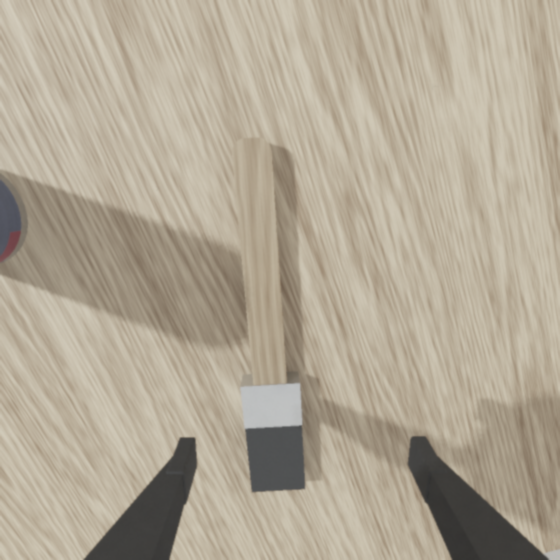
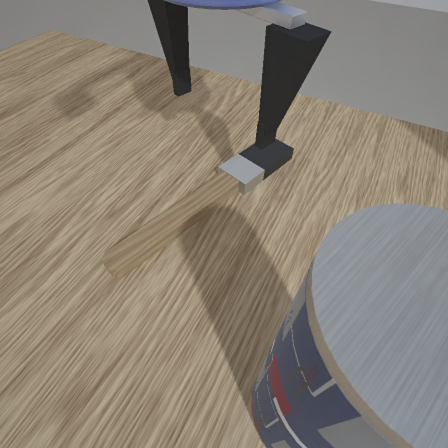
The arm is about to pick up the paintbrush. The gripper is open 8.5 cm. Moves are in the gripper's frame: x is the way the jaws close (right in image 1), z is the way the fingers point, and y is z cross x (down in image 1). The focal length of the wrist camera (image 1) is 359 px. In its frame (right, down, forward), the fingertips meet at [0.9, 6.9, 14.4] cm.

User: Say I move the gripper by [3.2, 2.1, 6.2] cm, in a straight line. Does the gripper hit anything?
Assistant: Yes

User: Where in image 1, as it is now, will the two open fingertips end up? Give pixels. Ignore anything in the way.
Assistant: [276, 404] and [422, 404]

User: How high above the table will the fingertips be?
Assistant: 0.2 cm

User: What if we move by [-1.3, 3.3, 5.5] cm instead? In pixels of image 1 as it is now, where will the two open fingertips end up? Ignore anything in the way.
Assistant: [199, 431] and [347, 431]

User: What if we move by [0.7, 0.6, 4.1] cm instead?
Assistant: [227, 403] and [392, 403]

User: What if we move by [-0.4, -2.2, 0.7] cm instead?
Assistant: [188, 394] and [398, 393]

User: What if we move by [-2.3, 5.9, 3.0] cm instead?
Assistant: [171, 505] and [333, 504]
